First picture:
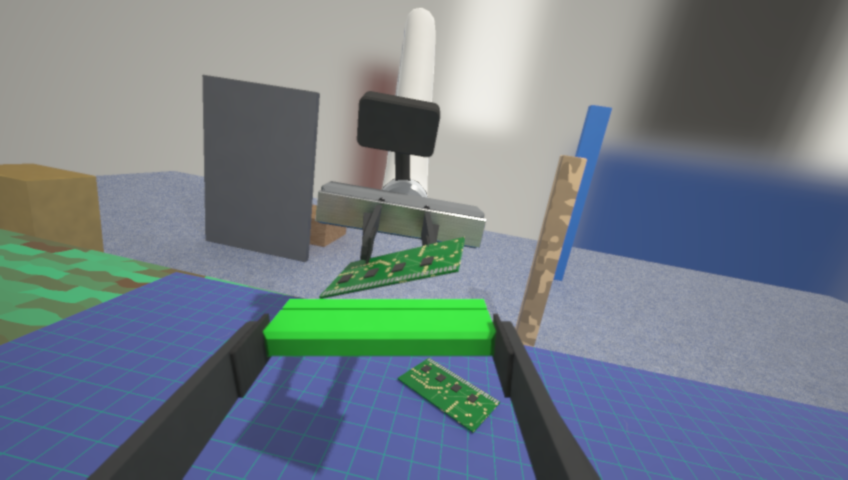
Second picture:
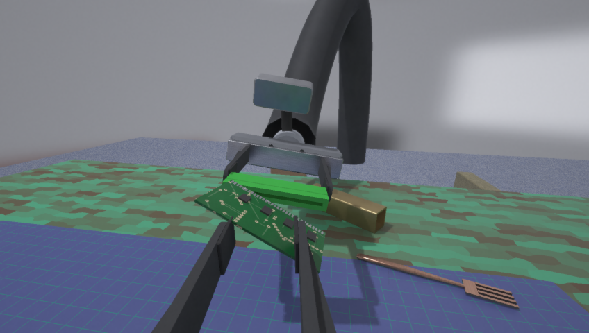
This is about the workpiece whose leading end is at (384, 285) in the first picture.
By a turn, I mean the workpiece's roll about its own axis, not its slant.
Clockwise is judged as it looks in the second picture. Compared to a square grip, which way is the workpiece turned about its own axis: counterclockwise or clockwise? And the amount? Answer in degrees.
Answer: Clockwise, 28°
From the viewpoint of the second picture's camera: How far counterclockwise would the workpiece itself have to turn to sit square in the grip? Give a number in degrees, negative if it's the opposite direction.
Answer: 28
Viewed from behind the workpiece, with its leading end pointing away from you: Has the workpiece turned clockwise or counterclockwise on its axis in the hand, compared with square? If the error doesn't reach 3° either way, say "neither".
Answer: Clockwise
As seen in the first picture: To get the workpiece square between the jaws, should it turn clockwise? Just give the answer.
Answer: Yes
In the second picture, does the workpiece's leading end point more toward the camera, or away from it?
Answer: Away
